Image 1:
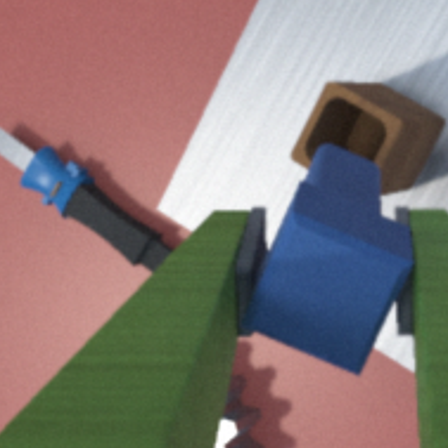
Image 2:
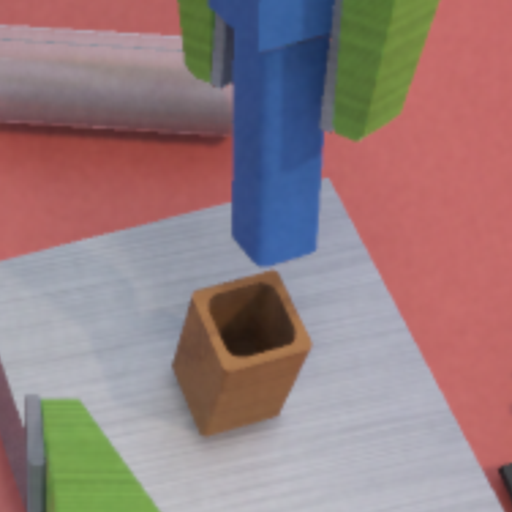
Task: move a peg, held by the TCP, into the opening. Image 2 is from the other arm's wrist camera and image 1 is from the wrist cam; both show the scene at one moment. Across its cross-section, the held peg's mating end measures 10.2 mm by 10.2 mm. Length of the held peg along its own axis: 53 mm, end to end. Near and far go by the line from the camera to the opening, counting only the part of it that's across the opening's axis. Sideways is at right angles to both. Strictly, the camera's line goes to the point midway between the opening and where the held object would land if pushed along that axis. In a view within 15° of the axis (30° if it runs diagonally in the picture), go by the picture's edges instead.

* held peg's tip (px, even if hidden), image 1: [339, 183]
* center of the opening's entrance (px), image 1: [345, 140]
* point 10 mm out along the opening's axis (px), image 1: [321, 142]
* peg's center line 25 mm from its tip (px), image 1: [334, 228]
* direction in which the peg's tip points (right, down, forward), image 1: [0.00, -0.17, 0.99]
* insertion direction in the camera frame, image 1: [0.34, 0.00, 0.94]
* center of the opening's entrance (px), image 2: [251, 319]
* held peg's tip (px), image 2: [273, 243]
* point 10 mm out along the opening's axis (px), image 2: [264, 286]
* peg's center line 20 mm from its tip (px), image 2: [277, 128]
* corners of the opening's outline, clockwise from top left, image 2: [202, 297], [271, 279], [301, 342], [231, 361]
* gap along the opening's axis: 11 mm
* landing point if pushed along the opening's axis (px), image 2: [259, 282]
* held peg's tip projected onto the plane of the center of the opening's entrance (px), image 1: [365, 178]

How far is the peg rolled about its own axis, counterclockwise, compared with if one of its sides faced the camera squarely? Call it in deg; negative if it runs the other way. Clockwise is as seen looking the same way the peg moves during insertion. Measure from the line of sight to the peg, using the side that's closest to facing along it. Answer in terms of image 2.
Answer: 29

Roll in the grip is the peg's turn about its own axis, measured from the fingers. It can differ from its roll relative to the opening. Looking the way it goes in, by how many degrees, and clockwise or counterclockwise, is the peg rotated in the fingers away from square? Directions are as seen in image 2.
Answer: It's rotated 24° clockwise away from square.

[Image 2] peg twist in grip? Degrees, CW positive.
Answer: +24°

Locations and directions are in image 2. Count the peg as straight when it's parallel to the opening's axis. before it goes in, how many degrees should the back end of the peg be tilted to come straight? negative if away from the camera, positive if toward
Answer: +17°

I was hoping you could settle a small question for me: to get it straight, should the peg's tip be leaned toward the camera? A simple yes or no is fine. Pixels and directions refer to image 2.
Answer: No

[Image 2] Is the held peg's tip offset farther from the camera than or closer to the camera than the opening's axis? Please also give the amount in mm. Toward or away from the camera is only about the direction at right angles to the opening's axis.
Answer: 7 mm farther

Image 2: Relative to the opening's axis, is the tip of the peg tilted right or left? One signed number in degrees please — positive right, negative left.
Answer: 14

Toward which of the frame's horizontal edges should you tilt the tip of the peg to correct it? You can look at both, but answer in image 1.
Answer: Toward the bottom edge

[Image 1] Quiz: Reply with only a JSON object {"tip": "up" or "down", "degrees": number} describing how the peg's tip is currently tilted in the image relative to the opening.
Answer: {"tip": "up", "degrees": 12}

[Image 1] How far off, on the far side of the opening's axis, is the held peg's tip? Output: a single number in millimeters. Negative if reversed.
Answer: -3

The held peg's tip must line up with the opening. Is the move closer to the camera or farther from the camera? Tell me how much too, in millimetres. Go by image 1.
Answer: 3 mm farther
